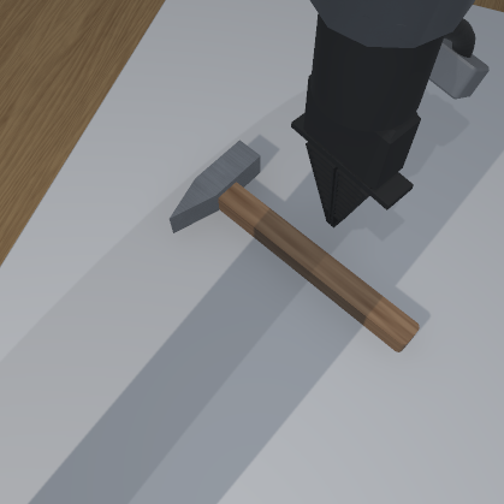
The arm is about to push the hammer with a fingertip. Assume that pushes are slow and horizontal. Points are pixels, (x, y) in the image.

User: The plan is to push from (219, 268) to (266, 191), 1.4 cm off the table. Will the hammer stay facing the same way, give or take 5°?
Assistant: No
